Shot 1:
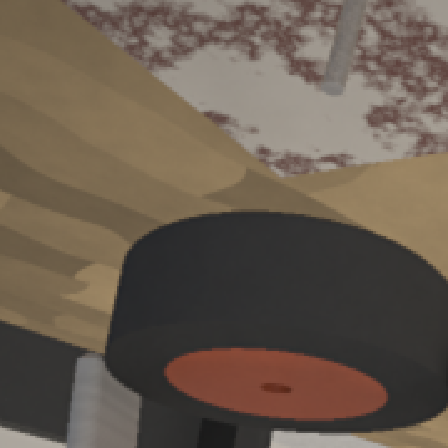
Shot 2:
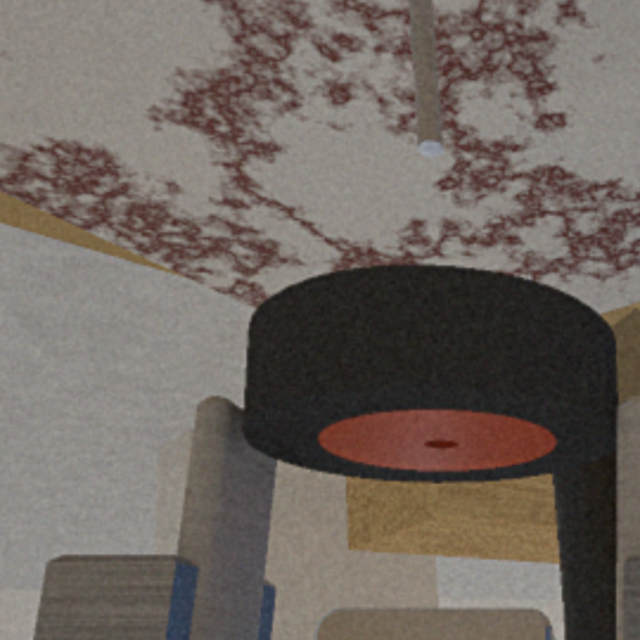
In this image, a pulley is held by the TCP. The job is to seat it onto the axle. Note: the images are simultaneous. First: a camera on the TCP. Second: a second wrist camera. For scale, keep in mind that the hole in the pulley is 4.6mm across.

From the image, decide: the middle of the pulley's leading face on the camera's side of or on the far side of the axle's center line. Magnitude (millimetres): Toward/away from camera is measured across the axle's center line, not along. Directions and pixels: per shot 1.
Far side, 2.7 mm
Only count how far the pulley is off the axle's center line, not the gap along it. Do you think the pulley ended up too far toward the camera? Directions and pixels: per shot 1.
No
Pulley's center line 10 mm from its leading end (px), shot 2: (441, 411)
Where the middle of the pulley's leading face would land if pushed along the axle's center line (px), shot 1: (333, 98)
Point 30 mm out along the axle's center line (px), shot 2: (443, 325)
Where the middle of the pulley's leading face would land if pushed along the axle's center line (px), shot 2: (427, 137)
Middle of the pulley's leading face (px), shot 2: (441, 343)
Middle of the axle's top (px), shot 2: (430, 149)
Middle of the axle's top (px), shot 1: (332, 88)
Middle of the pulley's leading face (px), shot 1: (288, 292)
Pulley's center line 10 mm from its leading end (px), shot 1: (279, 357)
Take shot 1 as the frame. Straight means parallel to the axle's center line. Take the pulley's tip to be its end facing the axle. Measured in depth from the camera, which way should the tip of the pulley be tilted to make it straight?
Toward the camera
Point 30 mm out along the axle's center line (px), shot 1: (291, 258)
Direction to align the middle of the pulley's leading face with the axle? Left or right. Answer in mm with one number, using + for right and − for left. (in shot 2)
0.4
